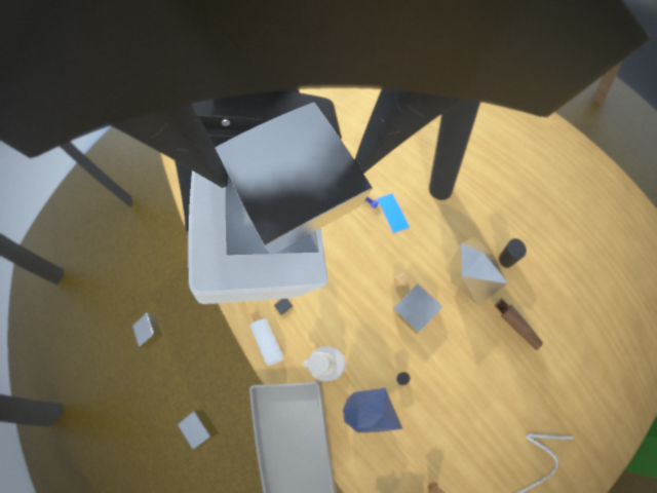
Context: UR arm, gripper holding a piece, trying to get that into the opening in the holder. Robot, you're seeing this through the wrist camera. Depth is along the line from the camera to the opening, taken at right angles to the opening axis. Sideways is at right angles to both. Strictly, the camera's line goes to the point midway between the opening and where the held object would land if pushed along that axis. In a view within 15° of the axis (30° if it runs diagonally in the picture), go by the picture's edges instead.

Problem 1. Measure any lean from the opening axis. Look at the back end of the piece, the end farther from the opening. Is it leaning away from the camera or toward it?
Toward it
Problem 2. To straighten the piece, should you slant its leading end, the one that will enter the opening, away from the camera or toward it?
toward
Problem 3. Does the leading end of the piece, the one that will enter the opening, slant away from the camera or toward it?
away
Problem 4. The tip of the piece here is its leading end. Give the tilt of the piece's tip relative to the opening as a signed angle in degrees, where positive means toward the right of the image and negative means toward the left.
+13°
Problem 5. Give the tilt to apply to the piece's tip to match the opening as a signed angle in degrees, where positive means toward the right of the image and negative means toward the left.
-13°
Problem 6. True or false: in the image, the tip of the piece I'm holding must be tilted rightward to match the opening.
False
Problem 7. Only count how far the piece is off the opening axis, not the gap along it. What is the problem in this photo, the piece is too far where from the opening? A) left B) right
B
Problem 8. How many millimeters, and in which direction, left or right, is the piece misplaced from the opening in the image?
3.9 mm, right
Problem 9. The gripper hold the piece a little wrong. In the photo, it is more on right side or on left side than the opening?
Right side
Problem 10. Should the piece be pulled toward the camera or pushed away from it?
pulled
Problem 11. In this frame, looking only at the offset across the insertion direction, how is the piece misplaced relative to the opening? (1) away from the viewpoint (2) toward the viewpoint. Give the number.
1
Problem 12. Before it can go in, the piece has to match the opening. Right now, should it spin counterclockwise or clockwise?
clockwise
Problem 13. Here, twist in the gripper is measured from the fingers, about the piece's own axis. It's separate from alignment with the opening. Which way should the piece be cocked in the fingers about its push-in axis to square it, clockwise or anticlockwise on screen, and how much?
clockwise, 24°
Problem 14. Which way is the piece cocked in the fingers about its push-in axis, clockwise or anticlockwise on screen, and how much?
anticlockwise, 24°
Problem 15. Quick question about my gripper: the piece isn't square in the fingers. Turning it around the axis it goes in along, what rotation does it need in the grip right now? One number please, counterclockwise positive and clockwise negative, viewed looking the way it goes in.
-24°
